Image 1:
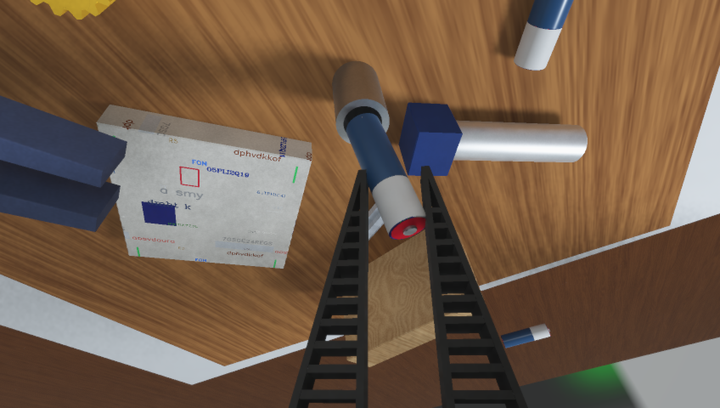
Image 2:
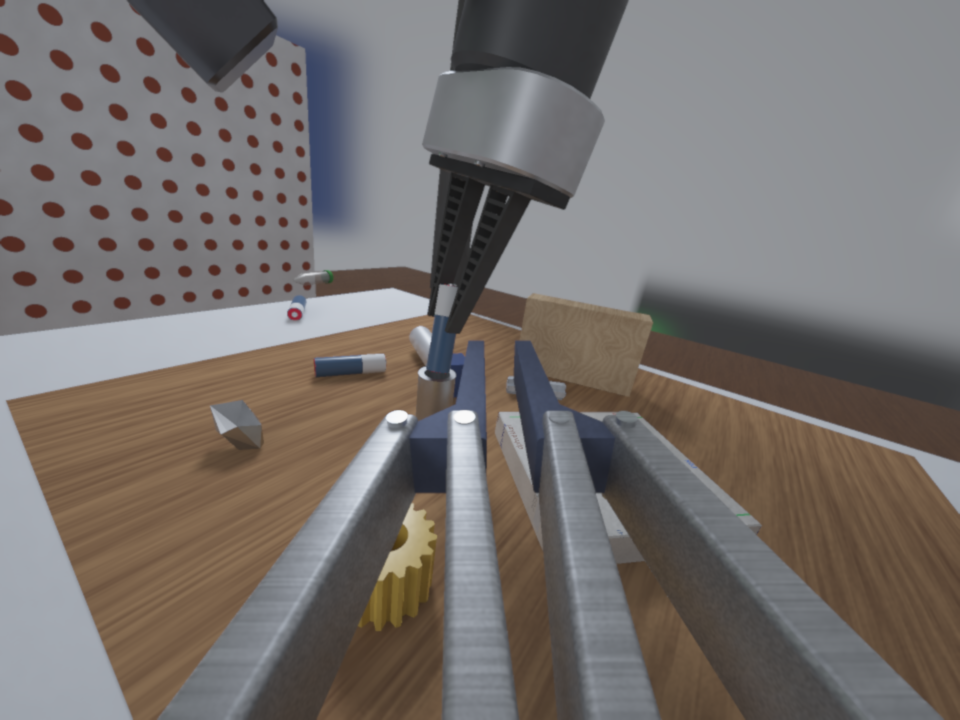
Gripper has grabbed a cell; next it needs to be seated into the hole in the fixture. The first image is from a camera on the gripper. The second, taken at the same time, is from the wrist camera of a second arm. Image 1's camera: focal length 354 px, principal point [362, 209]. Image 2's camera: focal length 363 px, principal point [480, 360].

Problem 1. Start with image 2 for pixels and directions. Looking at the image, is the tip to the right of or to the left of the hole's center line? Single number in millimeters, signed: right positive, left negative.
0.1

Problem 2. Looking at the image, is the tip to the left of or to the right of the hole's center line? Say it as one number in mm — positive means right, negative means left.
0.1

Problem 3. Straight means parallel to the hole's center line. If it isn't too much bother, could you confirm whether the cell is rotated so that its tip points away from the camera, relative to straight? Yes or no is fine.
No

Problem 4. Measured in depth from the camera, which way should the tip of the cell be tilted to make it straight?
Away from the camera

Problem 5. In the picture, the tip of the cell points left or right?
left

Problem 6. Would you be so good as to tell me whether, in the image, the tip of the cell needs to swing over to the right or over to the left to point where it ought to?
It needs to swing 4.3° over to the right.

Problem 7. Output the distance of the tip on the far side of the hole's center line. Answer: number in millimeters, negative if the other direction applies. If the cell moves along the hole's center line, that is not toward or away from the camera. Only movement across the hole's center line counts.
-0.2
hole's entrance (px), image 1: [362, 123]
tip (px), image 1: [362, 126]
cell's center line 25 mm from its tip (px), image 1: [383, 172]
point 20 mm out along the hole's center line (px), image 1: [368, 153]
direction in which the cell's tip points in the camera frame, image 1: [-0.31, -0.80, 0.51]
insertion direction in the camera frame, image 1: [-0.11, -0.72, 0.68]
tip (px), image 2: [437, 370]
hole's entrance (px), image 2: [437, 373]
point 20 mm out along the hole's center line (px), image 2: [440, 342]
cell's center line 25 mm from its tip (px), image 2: [444, 329]
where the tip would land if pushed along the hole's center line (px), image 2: [437, 373]
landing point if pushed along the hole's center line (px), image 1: [362, 123]
